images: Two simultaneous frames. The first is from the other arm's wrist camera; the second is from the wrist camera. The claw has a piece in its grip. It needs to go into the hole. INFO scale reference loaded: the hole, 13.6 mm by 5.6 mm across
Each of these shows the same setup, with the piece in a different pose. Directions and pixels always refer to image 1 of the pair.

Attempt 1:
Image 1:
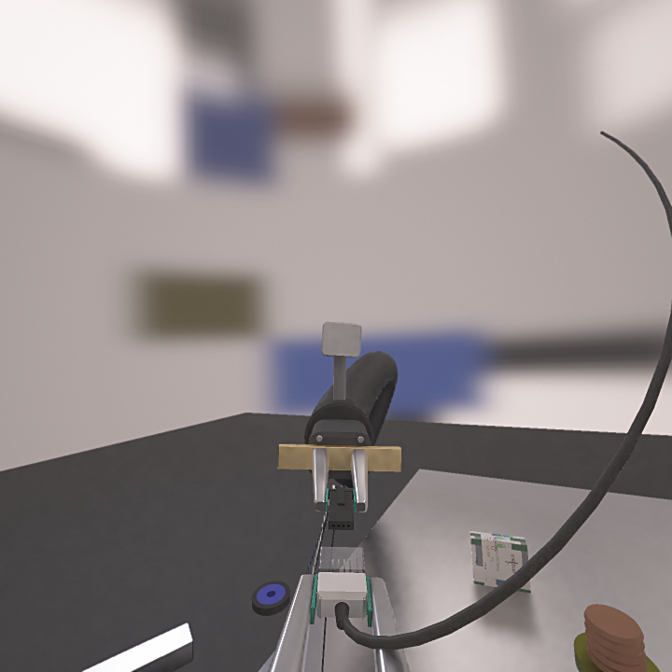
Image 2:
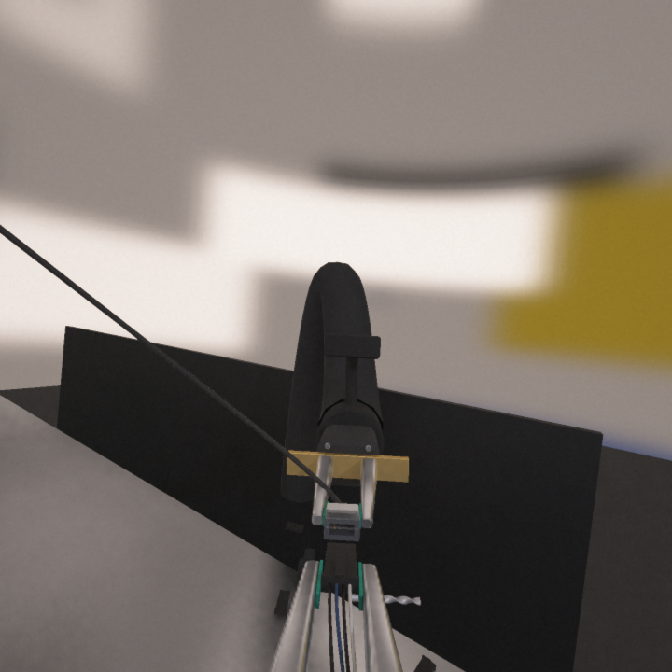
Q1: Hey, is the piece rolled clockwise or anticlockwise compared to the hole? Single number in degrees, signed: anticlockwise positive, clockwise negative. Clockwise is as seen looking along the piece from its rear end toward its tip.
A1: 0
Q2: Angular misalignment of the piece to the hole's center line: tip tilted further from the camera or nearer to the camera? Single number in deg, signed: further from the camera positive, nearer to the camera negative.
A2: 0
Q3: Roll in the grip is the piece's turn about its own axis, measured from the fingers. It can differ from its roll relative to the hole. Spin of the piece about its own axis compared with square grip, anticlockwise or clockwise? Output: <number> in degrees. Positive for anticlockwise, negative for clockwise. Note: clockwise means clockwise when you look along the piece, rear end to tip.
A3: 0
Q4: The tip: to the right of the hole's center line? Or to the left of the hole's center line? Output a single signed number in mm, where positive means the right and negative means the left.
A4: 0.0
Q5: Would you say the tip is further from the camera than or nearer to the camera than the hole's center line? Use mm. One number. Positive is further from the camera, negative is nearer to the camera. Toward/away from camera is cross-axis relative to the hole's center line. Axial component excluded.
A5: 0.0
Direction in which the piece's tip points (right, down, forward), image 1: [0.00, 0.11, -0.99]

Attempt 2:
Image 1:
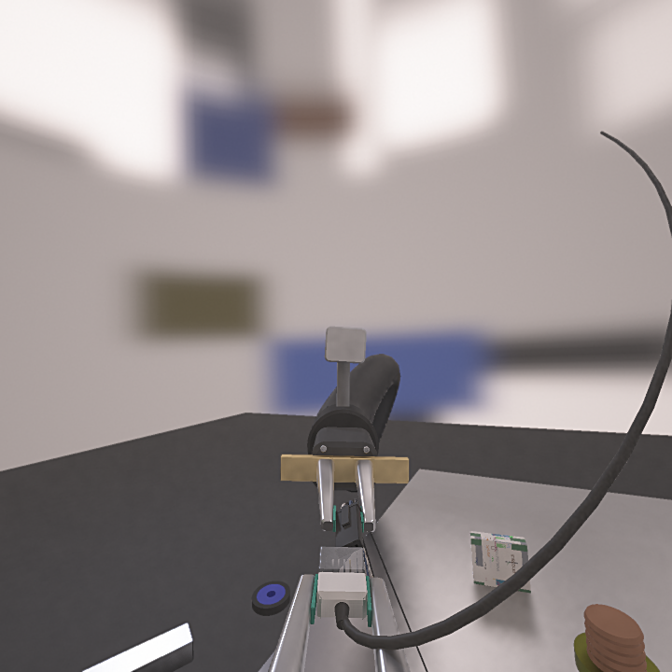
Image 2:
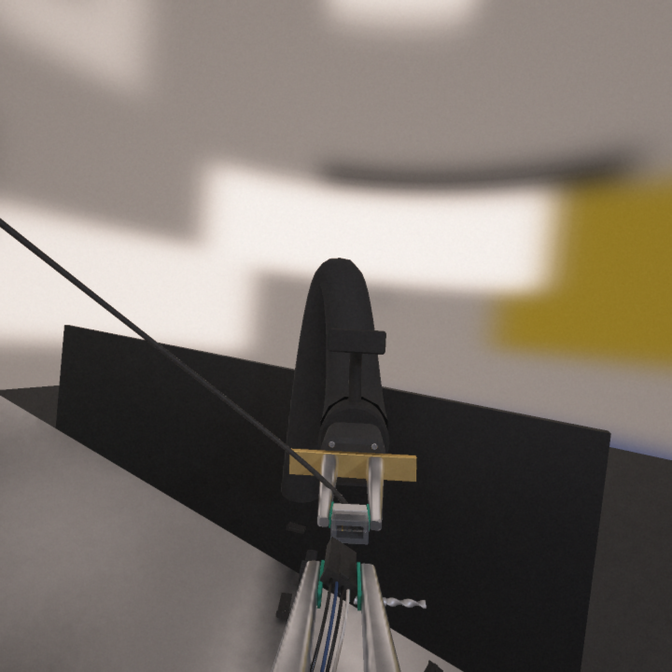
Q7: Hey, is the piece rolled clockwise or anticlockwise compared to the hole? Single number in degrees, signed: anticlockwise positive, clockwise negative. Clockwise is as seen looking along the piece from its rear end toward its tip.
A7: -29
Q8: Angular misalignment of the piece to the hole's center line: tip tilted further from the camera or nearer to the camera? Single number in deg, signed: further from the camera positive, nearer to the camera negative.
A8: 0
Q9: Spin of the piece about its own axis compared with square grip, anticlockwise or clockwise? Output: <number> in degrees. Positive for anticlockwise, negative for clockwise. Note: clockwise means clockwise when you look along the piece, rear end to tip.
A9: -29
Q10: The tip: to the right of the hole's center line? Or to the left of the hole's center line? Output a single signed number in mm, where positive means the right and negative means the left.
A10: +3.7
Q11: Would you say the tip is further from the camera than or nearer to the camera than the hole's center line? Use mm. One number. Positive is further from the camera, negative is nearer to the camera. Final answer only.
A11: +3.8
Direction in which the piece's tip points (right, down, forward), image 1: [-0.01, 0.12, -0.99]

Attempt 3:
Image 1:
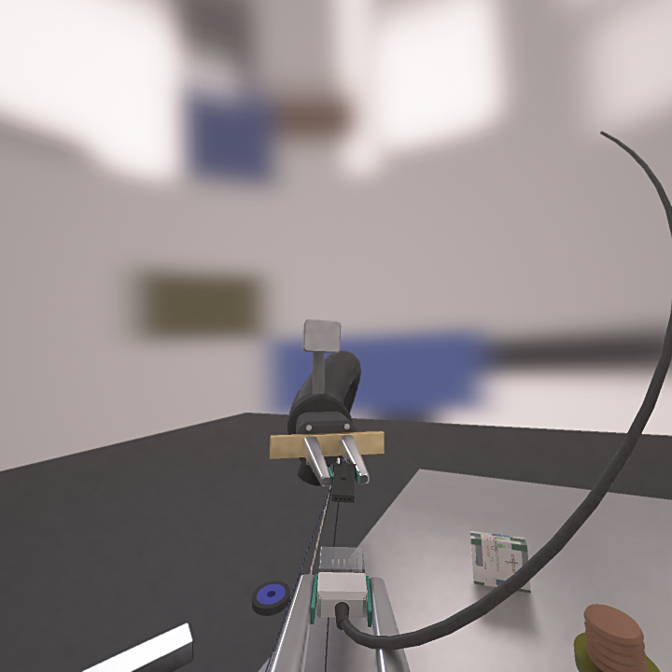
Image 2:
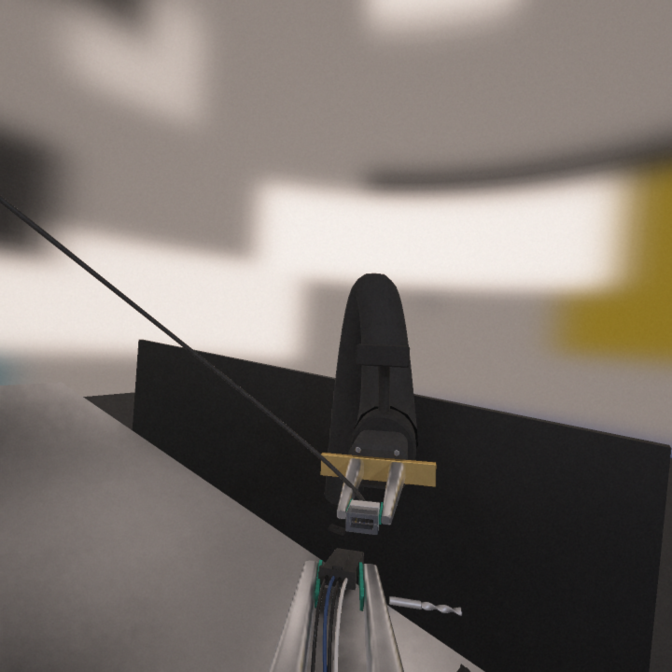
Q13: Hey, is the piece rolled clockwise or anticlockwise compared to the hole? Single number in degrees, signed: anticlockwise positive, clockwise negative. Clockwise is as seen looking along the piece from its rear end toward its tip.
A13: 0
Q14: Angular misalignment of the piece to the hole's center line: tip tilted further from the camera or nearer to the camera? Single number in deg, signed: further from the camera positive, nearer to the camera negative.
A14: +9
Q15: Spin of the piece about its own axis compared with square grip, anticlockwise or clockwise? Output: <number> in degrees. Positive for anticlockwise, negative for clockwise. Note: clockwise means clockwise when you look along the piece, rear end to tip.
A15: -2
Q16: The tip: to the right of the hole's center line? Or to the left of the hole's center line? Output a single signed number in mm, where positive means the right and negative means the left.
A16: +1.3
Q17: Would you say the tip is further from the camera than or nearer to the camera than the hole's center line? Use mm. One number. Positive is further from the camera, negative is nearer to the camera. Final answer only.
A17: -0.8
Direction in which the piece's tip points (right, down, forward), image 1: [-0.05, 0.26, -0.96]
